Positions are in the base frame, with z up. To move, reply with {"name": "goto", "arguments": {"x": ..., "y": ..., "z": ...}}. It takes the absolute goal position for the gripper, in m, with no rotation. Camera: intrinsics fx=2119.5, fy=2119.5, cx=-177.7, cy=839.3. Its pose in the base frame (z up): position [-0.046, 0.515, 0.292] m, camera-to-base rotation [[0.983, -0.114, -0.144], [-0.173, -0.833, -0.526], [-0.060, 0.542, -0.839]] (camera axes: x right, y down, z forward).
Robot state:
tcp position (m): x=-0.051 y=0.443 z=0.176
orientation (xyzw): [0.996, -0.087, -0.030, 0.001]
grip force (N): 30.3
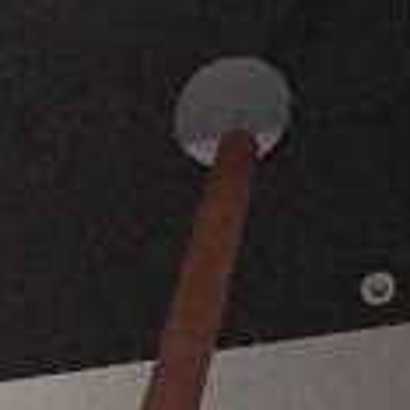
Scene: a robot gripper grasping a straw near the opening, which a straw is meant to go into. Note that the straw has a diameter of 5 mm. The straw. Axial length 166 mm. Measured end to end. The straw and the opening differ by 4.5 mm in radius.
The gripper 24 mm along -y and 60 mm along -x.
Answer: {"name": "goto", "arguments": {"x": -0.111, "y": 0.419, "z": 0.176}}
